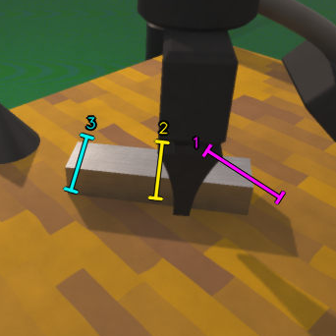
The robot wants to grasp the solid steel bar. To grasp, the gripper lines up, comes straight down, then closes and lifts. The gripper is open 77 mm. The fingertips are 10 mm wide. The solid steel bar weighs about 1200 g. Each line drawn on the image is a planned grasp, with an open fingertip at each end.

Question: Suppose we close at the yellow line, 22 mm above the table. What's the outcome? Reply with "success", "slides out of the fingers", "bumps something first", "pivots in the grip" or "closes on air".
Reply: success
